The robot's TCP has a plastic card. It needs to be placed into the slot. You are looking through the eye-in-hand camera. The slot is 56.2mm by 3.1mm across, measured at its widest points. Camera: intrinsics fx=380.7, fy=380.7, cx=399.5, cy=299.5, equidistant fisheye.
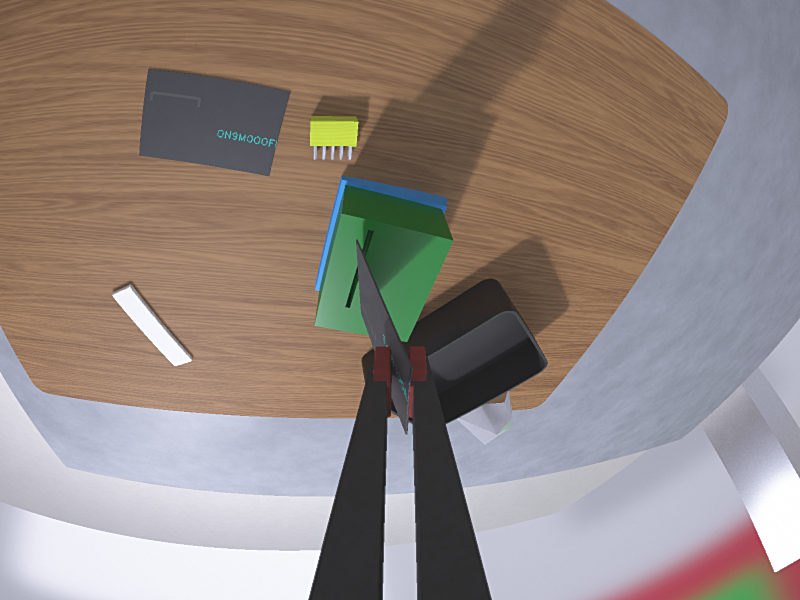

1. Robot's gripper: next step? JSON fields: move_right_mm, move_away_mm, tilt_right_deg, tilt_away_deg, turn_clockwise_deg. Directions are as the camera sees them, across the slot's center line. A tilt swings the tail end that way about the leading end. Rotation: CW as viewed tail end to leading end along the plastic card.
{"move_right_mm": -0.6, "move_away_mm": -1.6, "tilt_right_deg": -14, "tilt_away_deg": -2, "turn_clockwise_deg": 17}
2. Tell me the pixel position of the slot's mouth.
[358, 271]
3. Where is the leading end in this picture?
[359, 279]
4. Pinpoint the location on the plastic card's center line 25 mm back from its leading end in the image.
[370, 308]
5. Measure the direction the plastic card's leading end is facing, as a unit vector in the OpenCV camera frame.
[-0.31, -0.65, 0.69]
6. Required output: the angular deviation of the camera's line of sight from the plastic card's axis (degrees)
41.0
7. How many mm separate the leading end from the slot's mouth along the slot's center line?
4.8 mm
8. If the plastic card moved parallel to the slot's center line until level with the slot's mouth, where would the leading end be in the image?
[359, 273]
